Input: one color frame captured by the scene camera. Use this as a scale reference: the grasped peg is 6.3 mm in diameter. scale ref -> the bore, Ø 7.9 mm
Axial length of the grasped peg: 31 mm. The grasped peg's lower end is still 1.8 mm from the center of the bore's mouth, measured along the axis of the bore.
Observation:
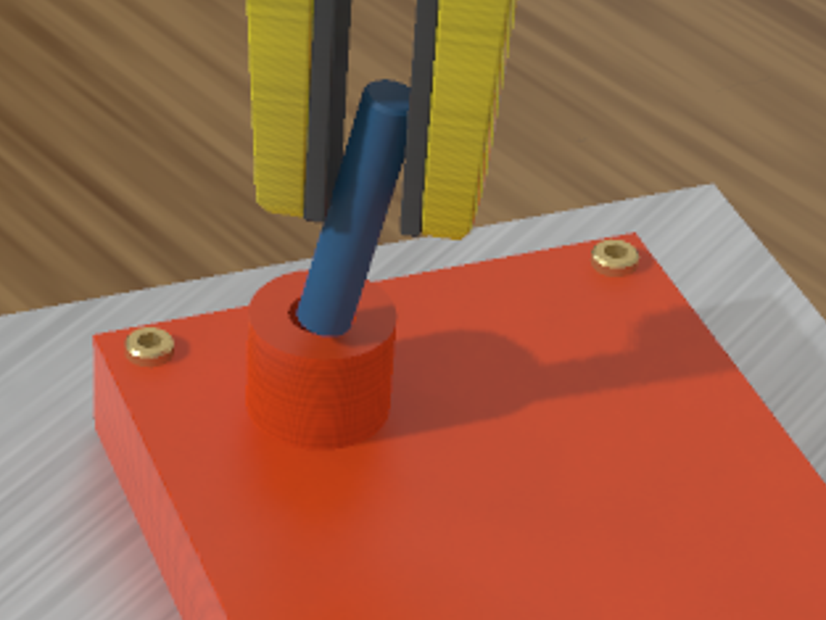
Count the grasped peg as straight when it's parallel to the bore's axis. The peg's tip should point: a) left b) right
b
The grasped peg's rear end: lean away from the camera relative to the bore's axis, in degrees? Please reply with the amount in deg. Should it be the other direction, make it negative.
-1
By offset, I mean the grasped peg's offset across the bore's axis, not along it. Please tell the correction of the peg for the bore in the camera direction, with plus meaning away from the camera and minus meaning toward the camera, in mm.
+3.9 mm
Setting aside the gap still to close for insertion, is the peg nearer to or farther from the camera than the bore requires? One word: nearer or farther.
nearer
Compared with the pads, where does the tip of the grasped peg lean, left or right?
left
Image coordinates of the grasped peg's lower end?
[323, 321]
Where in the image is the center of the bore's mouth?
[322, 313]
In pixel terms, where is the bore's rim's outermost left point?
[288, 311]
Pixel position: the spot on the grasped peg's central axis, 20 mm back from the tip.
[366, 179]
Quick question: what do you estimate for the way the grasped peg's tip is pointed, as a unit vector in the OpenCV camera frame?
[-0.19, 0.72, 0.66]
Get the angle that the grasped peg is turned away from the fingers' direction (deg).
11
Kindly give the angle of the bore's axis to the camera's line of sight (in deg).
53
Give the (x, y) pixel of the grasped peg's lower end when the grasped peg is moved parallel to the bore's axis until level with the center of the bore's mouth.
[322, 334]
